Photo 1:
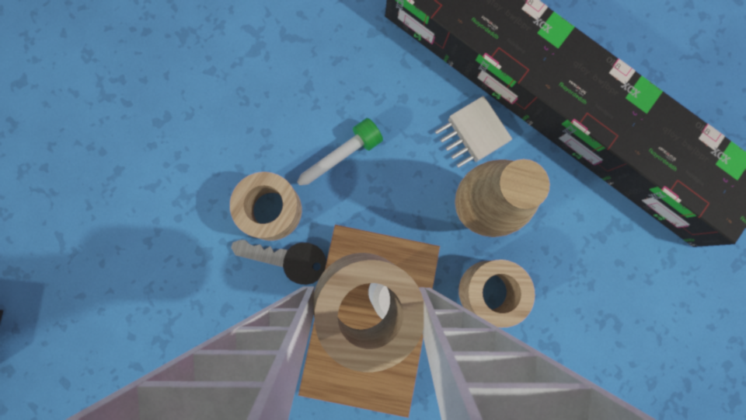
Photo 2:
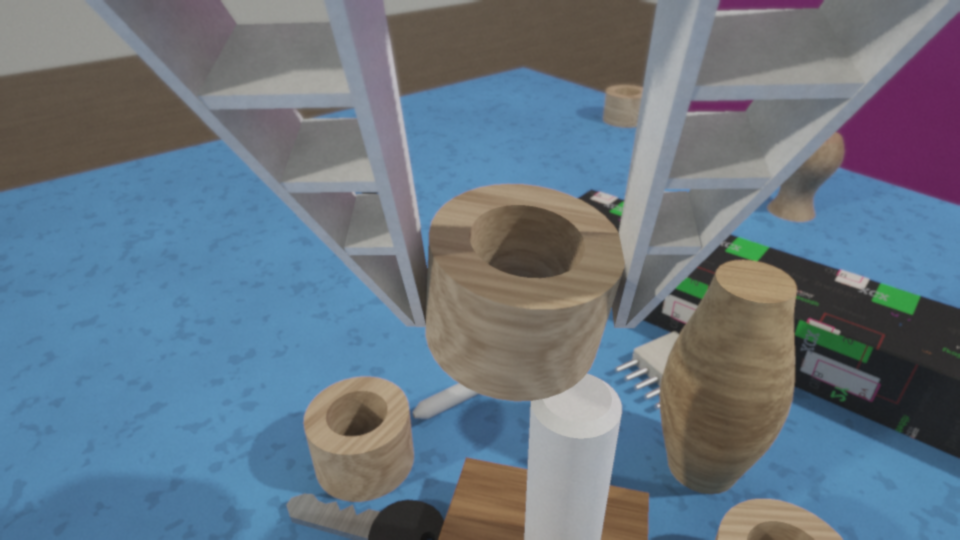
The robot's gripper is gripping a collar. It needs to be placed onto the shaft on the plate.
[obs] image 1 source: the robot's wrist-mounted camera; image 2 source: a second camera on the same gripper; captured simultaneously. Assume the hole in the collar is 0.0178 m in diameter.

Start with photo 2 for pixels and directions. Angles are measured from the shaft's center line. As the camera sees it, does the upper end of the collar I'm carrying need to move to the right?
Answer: No
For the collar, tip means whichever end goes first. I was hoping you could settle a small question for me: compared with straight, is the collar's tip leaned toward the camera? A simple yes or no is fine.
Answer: No
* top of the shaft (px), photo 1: [397, 299]
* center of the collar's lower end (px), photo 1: [361, 300]
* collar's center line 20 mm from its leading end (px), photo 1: [370, 315]
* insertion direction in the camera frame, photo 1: [-0.04, 0.13, 0.99]
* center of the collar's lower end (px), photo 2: [511, 331]
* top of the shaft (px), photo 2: [576, 395]
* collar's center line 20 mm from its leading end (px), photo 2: [526, 243]
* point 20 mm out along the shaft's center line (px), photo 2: [585, 310]
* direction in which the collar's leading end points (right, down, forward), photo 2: [-0.08, 0.75, 0.66]
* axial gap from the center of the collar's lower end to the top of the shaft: 15 mm
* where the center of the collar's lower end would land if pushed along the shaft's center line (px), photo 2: [510, 392]
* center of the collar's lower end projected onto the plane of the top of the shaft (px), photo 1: [361, 298]
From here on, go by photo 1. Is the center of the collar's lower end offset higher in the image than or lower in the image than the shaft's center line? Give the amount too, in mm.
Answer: higher, 1 mm
